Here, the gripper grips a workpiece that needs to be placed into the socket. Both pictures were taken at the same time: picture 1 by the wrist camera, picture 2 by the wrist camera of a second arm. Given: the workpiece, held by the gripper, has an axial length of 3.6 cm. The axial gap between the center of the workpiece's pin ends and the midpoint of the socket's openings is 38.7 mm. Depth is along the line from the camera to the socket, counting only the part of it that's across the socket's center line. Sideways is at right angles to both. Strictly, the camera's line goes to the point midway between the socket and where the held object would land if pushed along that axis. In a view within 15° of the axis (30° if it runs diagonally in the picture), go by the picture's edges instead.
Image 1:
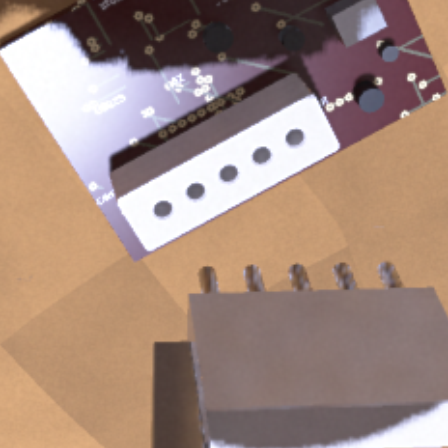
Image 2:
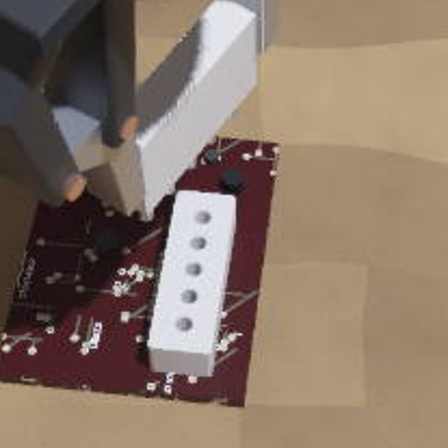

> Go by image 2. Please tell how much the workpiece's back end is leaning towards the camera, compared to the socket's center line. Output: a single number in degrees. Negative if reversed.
7
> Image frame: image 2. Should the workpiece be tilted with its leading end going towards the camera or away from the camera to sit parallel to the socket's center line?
Towards
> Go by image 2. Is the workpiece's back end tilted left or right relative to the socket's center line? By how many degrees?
Left, 1 degree
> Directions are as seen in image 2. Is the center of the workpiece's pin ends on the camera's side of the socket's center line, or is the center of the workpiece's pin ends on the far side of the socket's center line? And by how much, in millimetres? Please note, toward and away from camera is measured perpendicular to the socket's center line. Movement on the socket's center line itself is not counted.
Far side, 2.8 mm
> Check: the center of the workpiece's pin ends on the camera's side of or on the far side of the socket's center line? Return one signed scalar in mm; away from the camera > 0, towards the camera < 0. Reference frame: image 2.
2.8
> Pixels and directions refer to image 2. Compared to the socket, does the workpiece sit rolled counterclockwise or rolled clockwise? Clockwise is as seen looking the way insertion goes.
Clockwise
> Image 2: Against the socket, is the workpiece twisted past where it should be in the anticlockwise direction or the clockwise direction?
clockwise
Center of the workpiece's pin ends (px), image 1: [296, 270]
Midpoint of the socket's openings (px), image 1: [229, 174]
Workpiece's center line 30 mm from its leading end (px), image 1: [335, 396]
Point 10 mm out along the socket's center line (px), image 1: [241, 198]
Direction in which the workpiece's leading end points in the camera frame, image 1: [-0.04, -0.43, 0.90]
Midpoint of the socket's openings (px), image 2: [193, 268]
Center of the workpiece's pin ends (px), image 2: [189, 163]
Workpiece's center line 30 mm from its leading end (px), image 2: [182, 88]
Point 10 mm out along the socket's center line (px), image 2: [192, 245]
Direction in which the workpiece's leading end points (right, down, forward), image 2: [-0.04, 0.47, 0.88]
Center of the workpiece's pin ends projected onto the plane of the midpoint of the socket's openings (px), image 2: [193, 259]
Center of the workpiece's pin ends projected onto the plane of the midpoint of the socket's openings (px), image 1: [239, 166]
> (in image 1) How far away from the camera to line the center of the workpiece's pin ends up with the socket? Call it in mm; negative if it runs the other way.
0.5
